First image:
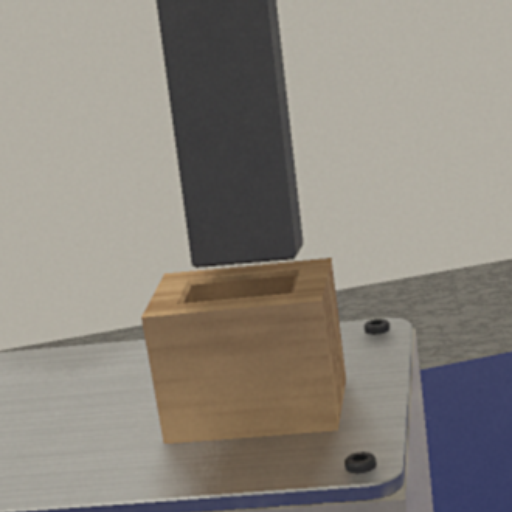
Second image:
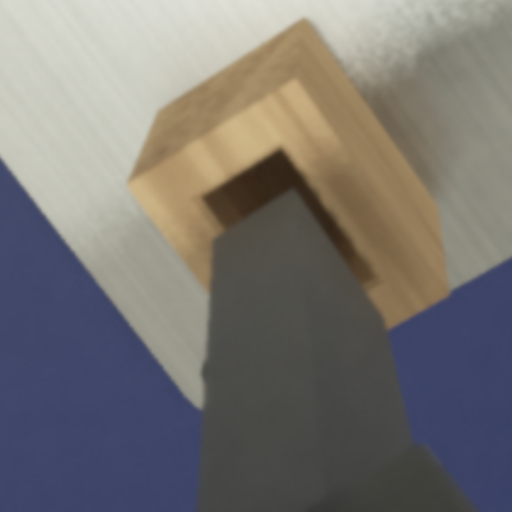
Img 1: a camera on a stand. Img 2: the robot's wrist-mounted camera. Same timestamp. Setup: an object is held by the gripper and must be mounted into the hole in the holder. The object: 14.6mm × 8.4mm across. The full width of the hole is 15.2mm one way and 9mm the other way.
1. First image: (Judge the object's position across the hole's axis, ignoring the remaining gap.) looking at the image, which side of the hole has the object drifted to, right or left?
right

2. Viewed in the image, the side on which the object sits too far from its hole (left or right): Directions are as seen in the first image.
Right

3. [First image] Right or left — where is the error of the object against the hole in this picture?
Right

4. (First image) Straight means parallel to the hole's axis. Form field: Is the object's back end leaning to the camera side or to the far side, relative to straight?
The back end leans 6° to the far side.

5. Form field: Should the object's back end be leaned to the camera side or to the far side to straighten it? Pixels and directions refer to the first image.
The back end should be leaned 6° to the camera side.

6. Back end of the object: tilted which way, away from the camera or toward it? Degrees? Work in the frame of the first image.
Away from the camera, 6°
